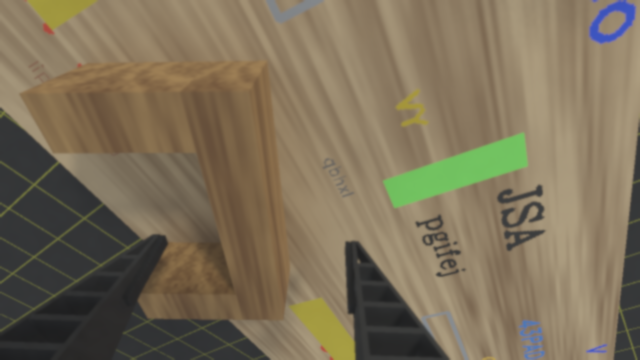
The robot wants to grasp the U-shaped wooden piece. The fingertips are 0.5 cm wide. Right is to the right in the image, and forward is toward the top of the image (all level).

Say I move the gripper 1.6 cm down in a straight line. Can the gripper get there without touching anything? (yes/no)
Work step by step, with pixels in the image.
Path of the gripper's tip: (255, 241) to (263, 214)
Height above the table: 3.1 cm to 1.5 cm
Nothing is in the way.
Answer: yes
